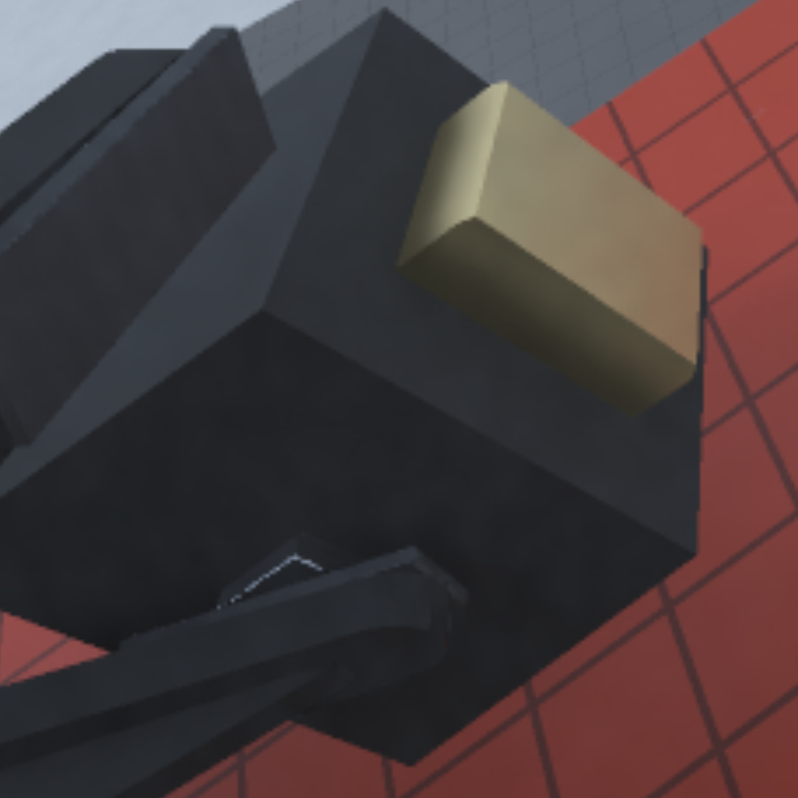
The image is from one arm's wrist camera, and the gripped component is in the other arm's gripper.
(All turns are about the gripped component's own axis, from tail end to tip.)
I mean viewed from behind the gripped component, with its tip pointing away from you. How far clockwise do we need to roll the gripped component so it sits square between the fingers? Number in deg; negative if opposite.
7
